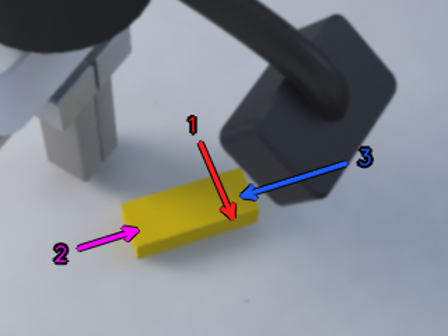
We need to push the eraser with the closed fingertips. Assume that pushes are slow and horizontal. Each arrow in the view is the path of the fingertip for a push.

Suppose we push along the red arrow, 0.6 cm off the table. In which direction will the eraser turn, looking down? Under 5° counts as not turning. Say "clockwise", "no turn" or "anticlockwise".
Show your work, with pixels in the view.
The push goes from (200, 143) to (232, 217).
In the view, it goes mostly down.
The center of mass is at (189, 213).
The push's line passes right of the center of mass.
Pushing down, right of the center of mass, turns it clockwise.
Answer: clockwise
